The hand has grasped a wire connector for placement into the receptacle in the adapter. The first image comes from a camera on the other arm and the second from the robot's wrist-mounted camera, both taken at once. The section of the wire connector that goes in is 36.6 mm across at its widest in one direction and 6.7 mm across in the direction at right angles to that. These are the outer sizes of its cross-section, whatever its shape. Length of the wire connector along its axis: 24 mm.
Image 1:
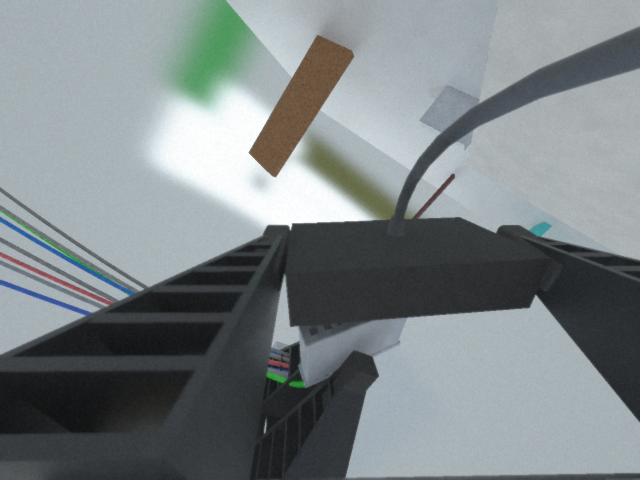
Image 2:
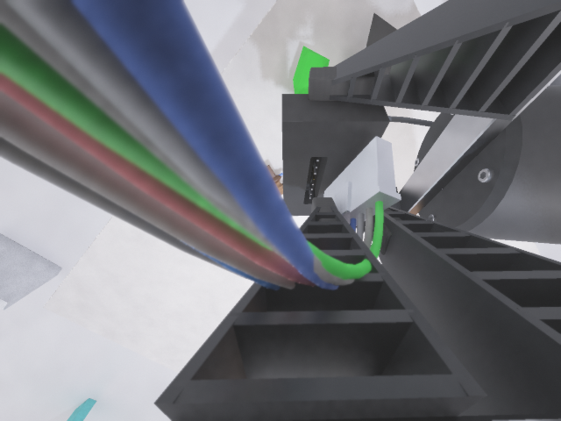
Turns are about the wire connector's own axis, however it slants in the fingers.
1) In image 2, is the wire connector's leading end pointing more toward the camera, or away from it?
Away
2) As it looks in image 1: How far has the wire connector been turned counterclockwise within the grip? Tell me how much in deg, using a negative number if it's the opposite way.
18
